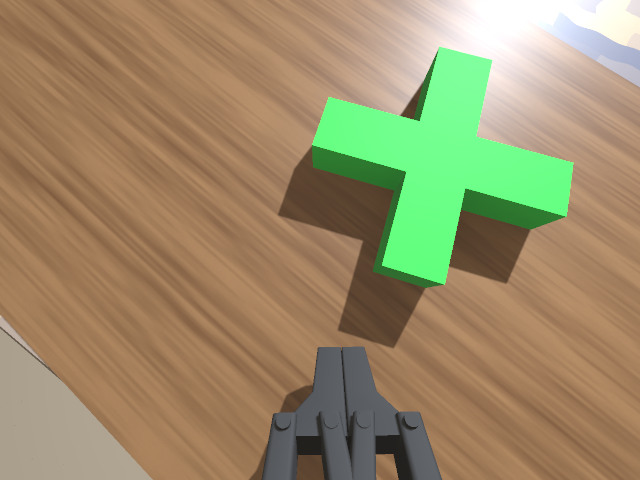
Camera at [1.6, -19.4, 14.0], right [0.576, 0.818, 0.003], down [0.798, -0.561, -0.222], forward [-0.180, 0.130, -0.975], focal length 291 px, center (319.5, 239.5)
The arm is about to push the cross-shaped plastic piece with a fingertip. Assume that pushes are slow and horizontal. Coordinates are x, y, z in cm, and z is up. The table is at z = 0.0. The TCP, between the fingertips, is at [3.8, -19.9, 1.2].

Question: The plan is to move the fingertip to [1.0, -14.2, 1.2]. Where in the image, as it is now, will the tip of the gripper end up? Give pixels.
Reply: [404, 227]

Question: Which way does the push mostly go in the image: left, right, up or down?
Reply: up

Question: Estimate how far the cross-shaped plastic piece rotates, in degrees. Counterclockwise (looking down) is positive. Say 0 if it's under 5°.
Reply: 0
